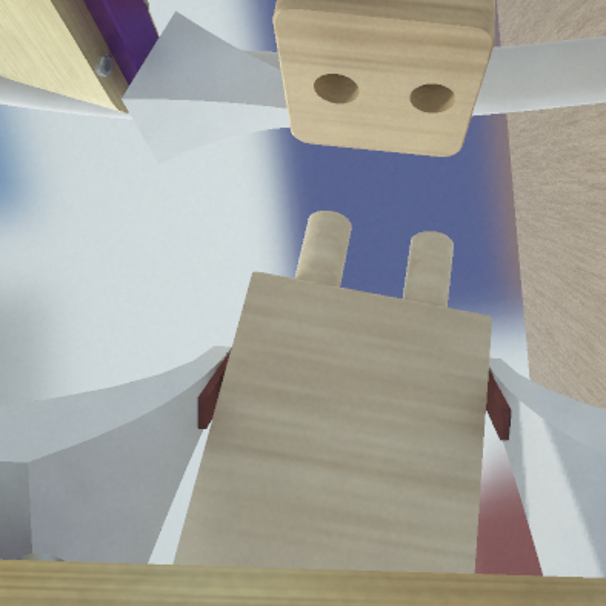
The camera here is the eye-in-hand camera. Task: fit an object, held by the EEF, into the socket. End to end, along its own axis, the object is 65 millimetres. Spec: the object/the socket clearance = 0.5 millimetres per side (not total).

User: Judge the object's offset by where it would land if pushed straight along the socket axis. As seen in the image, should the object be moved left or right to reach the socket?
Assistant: Left
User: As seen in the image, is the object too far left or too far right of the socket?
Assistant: Too far right
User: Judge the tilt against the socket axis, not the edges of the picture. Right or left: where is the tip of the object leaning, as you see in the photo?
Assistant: right
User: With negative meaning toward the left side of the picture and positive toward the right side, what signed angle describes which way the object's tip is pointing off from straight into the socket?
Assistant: +4°
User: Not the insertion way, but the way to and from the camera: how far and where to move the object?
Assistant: 3.3 mm closer to the camera
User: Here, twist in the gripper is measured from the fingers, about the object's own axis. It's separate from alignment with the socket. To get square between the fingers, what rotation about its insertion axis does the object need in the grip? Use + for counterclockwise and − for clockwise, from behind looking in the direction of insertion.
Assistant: 5°
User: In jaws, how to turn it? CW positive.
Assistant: -5°
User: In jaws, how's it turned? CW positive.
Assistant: +5°
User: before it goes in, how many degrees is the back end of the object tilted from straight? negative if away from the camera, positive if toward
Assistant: +2°
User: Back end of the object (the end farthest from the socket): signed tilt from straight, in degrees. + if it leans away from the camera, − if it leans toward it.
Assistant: -2°
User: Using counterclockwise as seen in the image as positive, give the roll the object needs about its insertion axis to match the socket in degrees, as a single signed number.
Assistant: 5
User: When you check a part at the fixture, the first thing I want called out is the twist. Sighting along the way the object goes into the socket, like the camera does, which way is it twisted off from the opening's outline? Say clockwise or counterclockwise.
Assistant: clockwise
